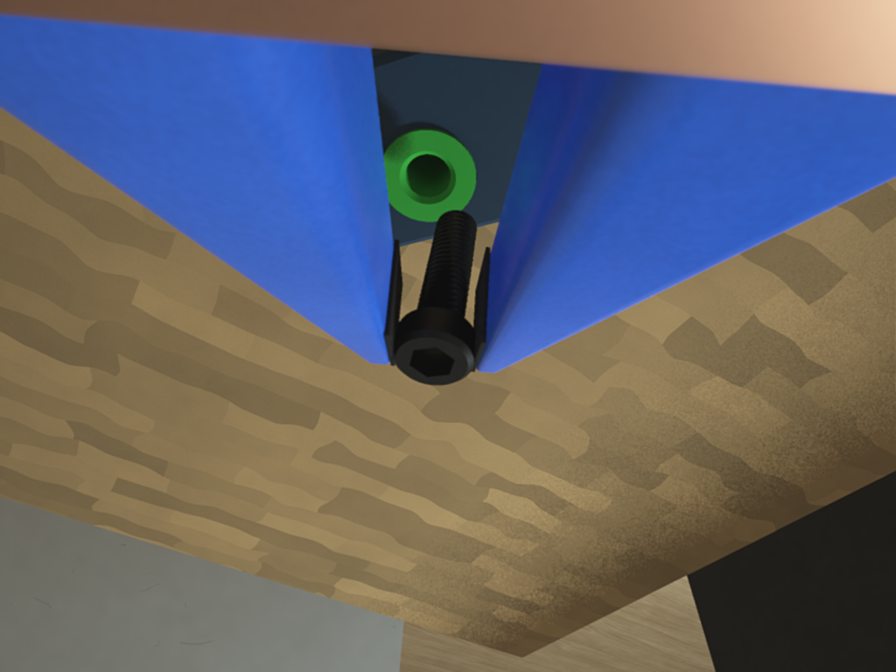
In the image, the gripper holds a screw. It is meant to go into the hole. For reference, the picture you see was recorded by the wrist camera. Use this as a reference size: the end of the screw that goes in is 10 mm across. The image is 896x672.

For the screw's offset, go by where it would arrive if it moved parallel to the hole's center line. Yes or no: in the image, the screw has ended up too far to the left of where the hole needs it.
No

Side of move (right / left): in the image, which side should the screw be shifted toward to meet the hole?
Left

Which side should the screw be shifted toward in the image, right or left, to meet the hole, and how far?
Left, 8.0 mm

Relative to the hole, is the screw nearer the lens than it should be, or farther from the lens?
Farther

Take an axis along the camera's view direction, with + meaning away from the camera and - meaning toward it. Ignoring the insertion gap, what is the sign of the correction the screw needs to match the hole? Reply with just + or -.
-

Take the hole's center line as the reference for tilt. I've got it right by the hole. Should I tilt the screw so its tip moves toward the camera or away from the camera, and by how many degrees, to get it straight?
Tip away from the camera, 7°

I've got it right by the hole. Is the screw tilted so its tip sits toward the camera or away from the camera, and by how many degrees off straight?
Tip toward the camera, 7°

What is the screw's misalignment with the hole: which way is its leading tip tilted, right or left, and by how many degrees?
Right, 4 degrees

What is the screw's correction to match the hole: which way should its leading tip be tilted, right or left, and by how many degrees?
Left, 4 degrees
